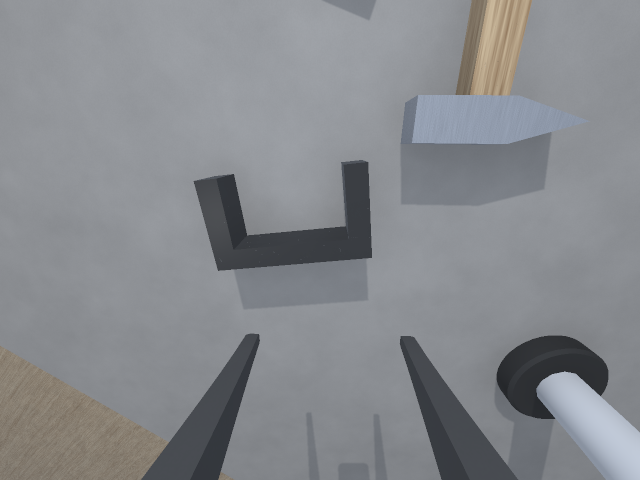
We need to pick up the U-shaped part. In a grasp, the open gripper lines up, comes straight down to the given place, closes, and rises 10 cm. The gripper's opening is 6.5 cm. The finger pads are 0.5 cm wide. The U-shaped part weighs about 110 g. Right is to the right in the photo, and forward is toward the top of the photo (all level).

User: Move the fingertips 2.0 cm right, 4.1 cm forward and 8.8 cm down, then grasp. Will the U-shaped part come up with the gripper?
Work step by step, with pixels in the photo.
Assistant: Open fingertips: (313, 209) and (401, 209)
Their height above the table: 2.1 cm
Way in: clear.
The fingers overlap it by 1.3 cm from their tips.
Width at the pads: 1.6 cm
Once gripped, the pads press on it about 5° from head-on.
Weight: about 110 g
Center of mass: (291, 227), 5.2 cm horizontally from the middle of where it's gripped
The pads can hold that.
Answer: Yes.

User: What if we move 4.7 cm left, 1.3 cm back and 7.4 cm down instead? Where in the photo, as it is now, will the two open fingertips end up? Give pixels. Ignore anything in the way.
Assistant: (225, 281) and (309, 281)

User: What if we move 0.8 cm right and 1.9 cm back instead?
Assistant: (279, 369) and (413, 371)

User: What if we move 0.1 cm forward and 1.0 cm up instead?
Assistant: (253, 352) and (407, 354)

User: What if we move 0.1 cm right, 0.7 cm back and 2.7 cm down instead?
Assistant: (274, 314) and (387, 315)

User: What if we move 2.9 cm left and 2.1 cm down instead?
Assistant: (218, 308) and (336, 310)

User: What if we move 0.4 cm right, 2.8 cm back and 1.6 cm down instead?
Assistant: (278, 357) and (395, 359)

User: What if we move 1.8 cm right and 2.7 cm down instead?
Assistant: (302, 303) and (418, 305)

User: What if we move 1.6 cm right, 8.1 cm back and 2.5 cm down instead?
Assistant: (302, 408) and (400, 411)
